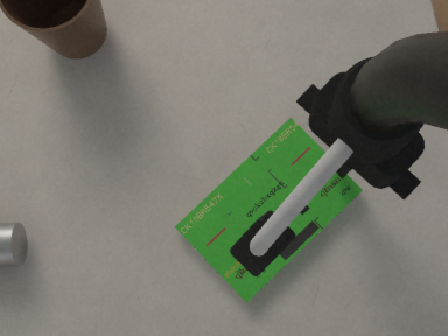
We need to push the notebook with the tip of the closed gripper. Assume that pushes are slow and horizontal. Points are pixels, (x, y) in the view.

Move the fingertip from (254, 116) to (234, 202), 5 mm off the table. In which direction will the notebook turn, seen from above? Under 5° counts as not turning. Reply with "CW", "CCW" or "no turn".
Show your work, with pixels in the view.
In the view, it goes mostly down.
The center of mass is at (268, 209).
The push's line passes left of the center of mass.
Pushing down, left of the center of mass, turns it counterclockwise.
Answer: CCW
